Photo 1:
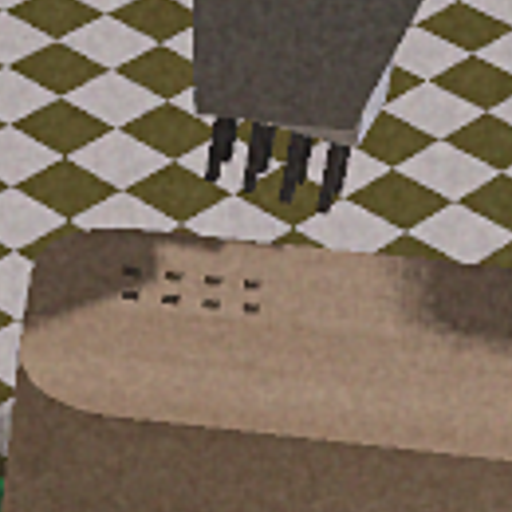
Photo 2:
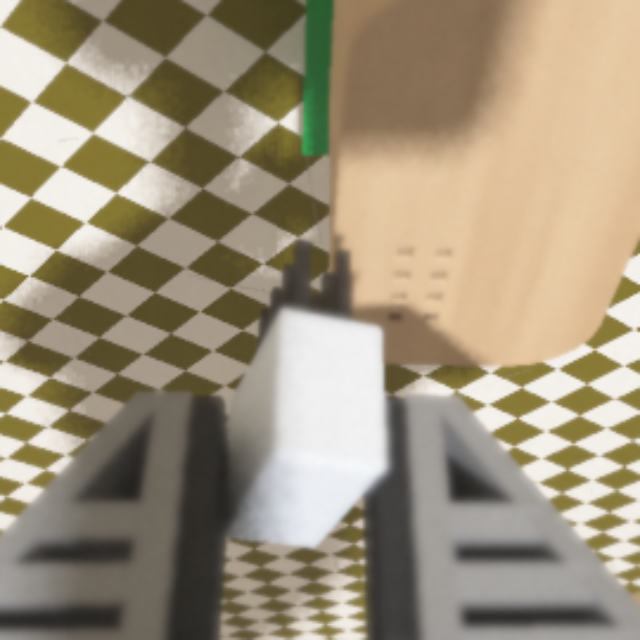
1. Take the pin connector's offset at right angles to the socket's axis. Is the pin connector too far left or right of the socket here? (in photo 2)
left

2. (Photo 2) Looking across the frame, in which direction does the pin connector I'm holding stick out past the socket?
To the left.

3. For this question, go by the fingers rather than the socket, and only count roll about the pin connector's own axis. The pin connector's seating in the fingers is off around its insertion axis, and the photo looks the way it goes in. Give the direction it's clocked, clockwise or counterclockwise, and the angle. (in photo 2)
clockwise, 17°

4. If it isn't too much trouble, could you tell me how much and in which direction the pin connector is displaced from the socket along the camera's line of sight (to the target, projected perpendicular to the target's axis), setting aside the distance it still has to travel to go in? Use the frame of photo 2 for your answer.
7 mm toward the camera

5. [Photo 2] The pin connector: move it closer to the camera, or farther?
Farther

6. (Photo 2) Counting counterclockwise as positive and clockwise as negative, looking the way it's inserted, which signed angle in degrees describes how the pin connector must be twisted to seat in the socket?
17°

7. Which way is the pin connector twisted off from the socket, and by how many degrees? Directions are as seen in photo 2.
Clockwise, 17°
